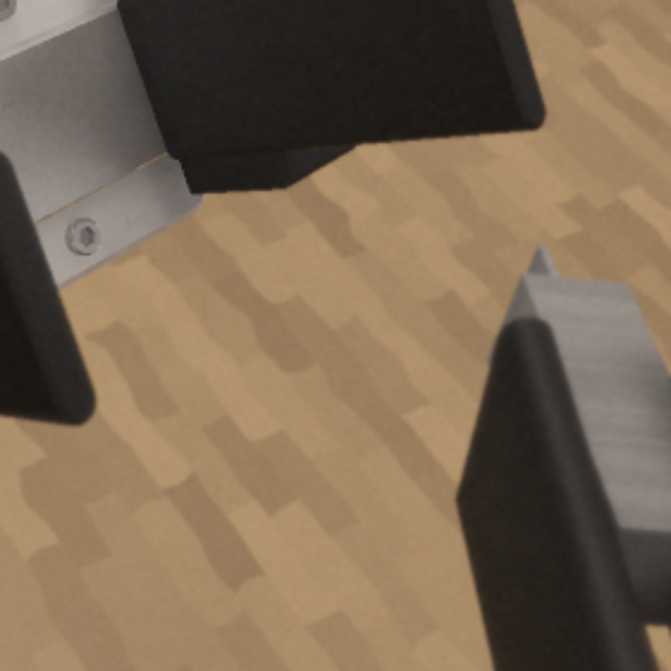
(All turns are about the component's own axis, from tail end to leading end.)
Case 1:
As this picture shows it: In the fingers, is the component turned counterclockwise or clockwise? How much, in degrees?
clockwise, 9°
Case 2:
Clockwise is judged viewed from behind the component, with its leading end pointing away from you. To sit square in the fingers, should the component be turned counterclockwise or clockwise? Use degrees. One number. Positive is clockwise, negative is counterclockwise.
-9
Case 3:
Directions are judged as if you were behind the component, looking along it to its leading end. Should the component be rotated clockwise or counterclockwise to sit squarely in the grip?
counterclockwise
